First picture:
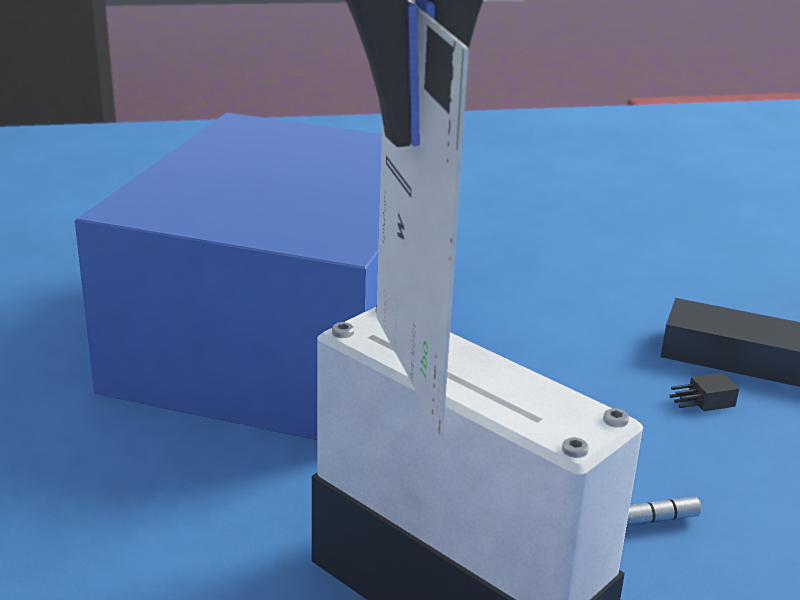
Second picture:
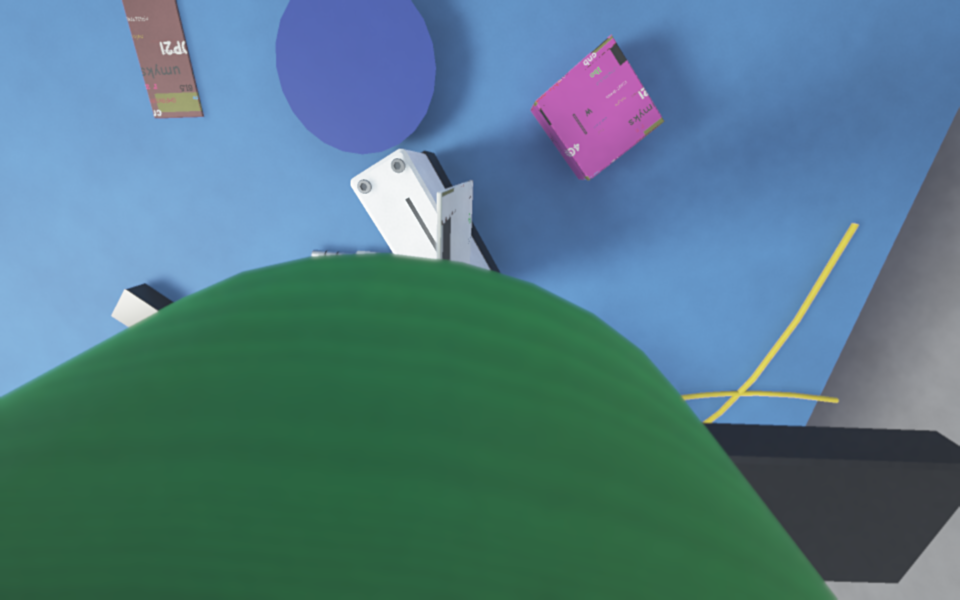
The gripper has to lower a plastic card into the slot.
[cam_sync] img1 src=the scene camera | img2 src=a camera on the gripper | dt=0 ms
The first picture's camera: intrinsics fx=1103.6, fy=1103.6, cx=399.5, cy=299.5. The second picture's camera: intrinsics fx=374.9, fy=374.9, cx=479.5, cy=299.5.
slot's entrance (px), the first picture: (450, 376)
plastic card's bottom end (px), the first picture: (407, 371)
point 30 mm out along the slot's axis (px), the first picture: (457, 268)
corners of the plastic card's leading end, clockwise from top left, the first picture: (377, 321), (381, 320), (441, 431), (437, 432)
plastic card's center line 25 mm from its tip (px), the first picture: (411, 279)
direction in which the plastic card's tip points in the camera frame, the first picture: [-0.04, 0.88, 0.47]
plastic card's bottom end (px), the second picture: (469, 247)
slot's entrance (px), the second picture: (440, 255)
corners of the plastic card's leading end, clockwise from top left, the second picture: (470, 183), (472, 184), (468, 305), (466, 305)
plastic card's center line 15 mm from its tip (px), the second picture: (466, 255)
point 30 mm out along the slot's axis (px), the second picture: (428, 272)
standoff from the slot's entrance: 6.1 mm
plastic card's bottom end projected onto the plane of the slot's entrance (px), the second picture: (470, 245)
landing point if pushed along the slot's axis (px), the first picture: (406, 393)

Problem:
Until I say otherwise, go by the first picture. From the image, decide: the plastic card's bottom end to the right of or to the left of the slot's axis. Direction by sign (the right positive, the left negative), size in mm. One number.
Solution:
-10.6

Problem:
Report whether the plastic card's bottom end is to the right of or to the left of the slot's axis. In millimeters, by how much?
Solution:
left, 10.6 mm

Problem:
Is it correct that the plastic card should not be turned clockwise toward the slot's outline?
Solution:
Yes

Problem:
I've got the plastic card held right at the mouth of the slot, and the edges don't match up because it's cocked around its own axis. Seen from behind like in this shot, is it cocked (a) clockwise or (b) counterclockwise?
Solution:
a

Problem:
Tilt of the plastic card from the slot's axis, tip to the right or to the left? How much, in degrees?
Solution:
0°

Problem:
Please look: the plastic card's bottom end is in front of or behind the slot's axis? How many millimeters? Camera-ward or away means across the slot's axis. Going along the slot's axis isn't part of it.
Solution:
in front, 9.0 mm

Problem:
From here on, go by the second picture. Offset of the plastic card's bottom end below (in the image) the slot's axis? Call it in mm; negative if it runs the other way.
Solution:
-4.5
